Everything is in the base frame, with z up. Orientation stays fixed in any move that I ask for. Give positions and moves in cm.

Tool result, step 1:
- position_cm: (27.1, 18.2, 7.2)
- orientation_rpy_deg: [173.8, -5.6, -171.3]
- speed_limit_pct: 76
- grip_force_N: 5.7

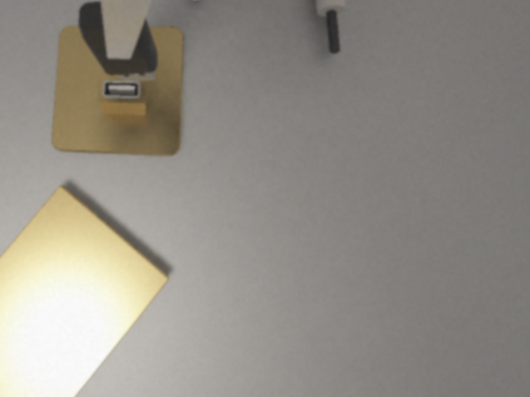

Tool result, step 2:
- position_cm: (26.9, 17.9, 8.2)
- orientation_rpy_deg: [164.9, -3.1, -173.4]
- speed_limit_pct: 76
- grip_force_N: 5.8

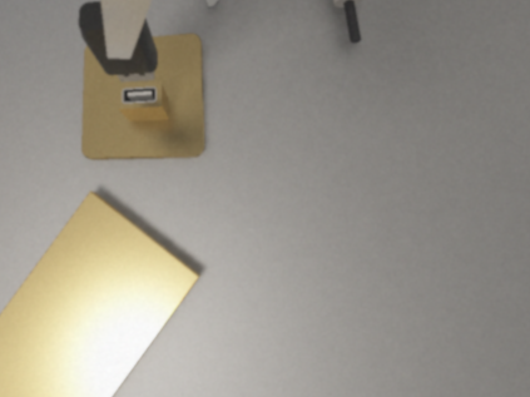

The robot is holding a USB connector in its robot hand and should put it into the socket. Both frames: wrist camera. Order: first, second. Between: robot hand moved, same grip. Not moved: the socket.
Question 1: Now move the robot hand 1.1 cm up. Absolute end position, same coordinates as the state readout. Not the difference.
(26.9, 17.9, 9.3)
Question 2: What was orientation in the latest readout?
[164.9, -3.1, -173.4]
